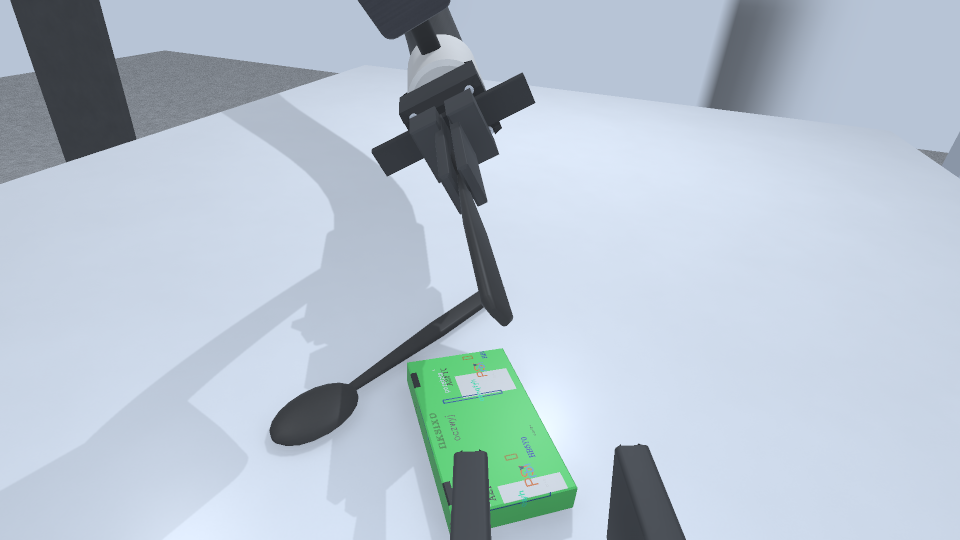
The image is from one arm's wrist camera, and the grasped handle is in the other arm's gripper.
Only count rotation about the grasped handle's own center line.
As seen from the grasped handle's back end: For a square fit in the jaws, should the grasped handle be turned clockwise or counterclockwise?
counterclockwise

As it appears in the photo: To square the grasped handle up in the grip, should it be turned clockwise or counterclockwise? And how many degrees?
clockwise, 14.9°

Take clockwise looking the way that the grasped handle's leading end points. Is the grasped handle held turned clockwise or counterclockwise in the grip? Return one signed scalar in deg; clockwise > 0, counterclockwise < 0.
14.9

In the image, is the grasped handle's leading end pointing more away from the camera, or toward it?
toward

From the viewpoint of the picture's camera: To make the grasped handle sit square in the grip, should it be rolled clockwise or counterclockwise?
clockwise
